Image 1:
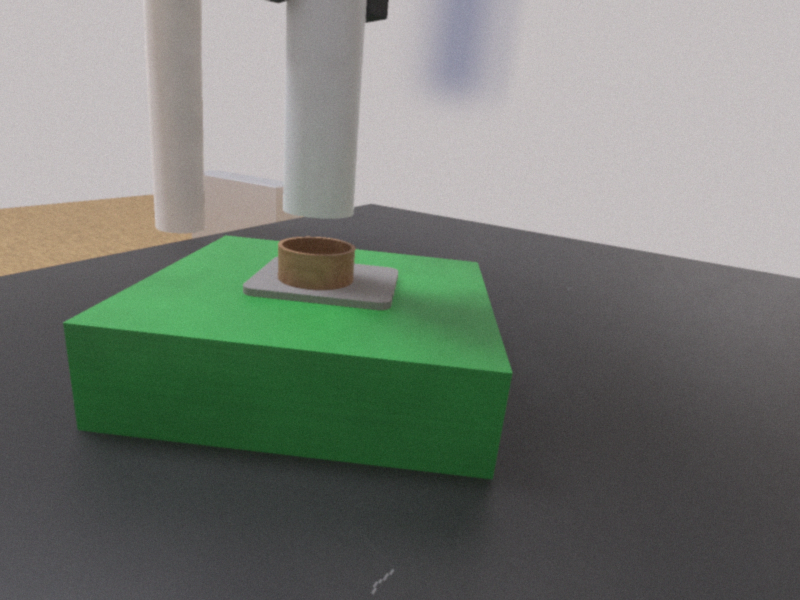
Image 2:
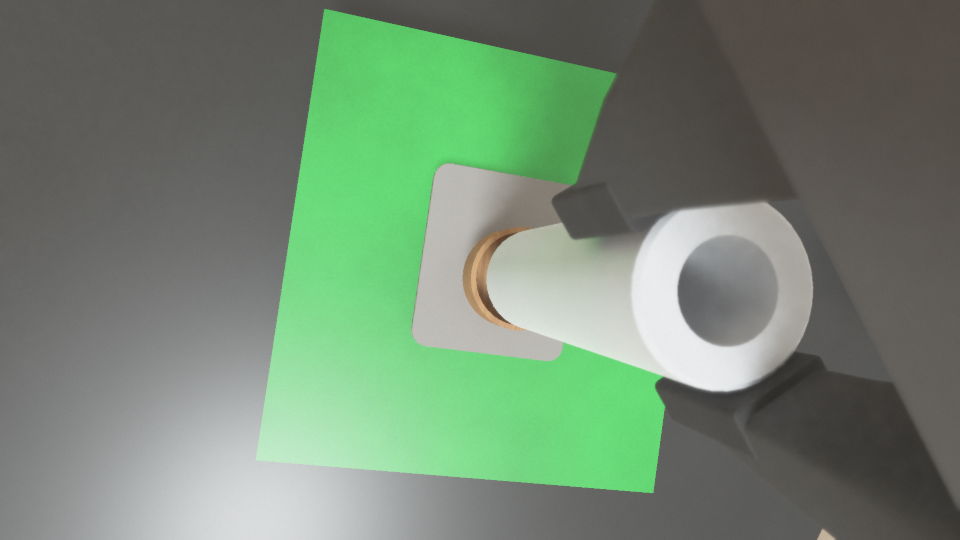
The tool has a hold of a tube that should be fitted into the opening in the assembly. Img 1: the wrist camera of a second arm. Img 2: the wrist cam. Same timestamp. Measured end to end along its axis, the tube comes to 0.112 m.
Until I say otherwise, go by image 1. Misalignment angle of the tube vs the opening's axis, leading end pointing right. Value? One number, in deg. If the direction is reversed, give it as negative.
0

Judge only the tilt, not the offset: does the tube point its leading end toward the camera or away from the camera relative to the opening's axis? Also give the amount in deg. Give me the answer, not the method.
0°
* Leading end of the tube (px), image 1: (318, 211)
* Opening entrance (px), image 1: (317, 245)
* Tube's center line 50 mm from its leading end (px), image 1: (322, 99)
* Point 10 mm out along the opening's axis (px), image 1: (318, 225)
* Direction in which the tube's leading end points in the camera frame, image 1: [-0.09, 0.94, 0.33]
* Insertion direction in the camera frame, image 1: [-0.09, 0.94, 0.33]
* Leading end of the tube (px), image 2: (535, 279)
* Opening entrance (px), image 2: (521, 278)
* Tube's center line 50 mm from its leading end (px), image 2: (590, 282)
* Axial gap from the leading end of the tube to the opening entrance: 16.7 mm
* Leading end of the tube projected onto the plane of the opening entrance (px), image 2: (521, 278)
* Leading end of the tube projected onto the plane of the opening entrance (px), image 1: (317, 245)
